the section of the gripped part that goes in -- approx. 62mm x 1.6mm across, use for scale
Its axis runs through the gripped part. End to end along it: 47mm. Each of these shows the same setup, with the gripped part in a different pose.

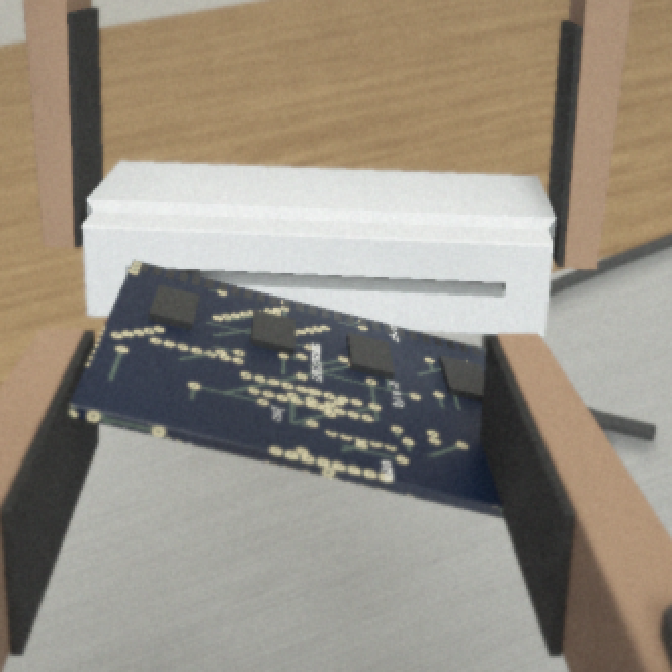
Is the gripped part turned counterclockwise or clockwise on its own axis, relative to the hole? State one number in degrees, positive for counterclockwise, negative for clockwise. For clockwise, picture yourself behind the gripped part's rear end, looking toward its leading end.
-14

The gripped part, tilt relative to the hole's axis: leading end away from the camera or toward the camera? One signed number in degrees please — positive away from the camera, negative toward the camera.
3

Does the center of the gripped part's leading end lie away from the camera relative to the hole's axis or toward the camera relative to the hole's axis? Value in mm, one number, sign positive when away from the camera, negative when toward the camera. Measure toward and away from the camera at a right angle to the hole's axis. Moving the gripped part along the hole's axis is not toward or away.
-0.6

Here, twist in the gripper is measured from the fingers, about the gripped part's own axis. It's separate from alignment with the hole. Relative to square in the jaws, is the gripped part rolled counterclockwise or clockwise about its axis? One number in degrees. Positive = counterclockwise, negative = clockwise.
-14

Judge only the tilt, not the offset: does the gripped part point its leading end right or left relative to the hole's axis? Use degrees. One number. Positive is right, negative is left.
-5
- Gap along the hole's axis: 12.7 mm

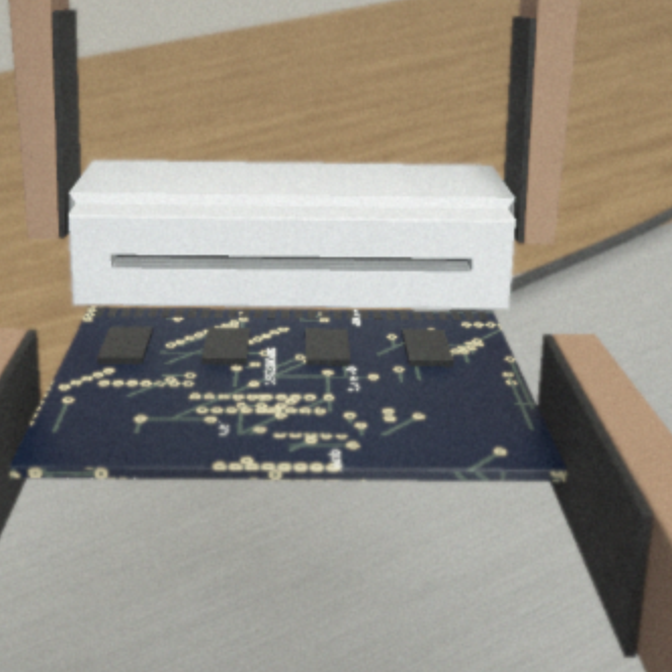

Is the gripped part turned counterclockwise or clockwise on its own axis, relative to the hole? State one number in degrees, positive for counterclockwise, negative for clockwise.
0

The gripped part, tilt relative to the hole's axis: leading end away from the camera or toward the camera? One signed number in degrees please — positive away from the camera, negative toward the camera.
0

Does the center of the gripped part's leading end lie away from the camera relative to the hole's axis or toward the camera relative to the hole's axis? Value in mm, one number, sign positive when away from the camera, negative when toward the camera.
0.0

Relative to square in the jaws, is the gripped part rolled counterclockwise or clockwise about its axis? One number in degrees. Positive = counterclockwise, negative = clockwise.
0

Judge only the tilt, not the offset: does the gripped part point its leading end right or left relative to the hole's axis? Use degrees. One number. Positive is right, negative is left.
0
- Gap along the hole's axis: 22.9 mm

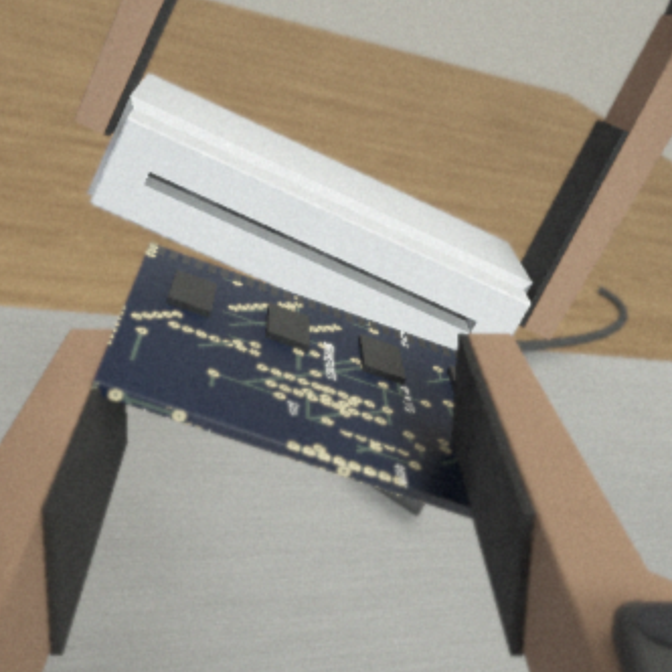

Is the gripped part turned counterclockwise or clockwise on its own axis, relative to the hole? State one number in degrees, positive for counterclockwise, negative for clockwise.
5

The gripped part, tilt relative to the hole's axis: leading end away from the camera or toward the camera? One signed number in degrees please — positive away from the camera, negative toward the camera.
0

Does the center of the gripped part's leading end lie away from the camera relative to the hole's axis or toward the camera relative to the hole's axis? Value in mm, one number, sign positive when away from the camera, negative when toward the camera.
2.4

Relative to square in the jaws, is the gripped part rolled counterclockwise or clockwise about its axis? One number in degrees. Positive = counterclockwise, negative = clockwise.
-20

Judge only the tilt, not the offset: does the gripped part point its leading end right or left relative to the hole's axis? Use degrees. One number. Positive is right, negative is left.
0
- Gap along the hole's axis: 21.9 mm
